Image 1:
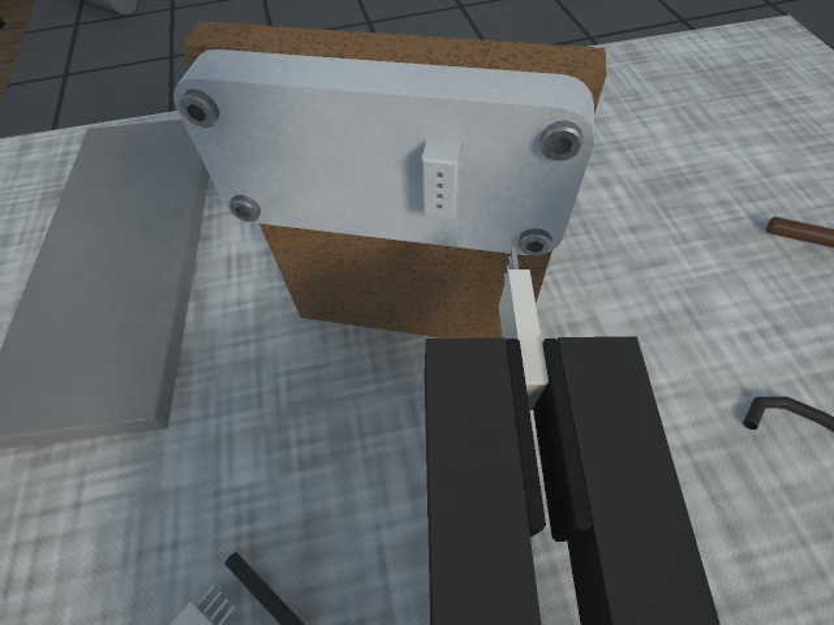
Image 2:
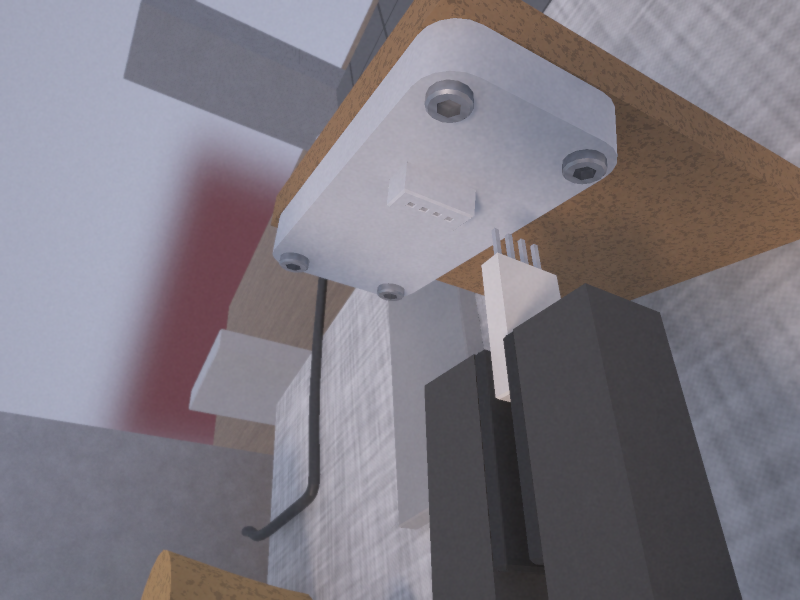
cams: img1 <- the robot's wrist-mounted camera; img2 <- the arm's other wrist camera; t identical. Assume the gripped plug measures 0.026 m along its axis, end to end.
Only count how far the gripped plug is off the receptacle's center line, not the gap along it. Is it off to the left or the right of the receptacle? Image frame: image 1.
right

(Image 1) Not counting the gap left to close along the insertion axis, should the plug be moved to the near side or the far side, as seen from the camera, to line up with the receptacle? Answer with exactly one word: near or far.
near

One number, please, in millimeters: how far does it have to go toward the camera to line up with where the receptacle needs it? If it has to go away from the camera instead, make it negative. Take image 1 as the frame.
+6.1 mm

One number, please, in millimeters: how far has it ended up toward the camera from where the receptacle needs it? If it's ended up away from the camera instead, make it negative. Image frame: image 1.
-6.1 mm

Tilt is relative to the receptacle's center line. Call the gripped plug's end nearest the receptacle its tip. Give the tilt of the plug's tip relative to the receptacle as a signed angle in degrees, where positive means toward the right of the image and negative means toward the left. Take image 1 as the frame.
-11°

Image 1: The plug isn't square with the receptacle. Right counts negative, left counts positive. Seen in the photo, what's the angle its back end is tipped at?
-11°

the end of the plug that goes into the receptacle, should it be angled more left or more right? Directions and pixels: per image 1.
right
